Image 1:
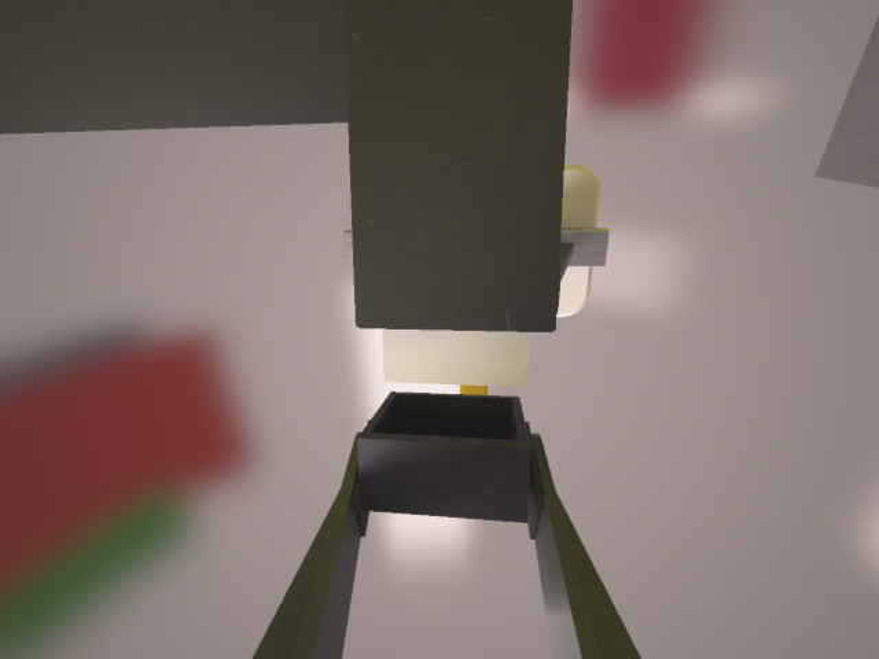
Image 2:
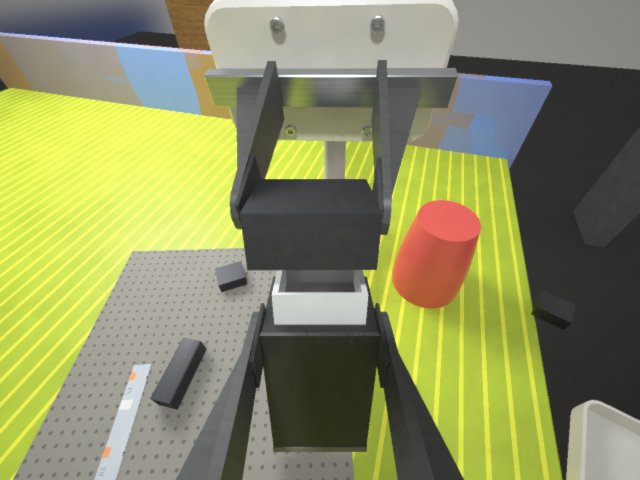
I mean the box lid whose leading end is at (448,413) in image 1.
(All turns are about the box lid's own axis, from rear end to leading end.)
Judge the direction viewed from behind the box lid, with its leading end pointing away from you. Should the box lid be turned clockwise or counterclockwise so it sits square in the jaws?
clockwise
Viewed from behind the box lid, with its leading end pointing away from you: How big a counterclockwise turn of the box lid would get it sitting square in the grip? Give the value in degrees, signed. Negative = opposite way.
-6
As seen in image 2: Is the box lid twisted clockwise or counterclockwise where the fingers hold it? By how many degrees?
counterclockwise, 6 degrees
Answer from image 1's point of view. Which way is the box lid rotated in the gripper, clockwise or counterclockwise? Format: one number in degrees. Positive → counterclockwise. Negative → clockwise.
-6
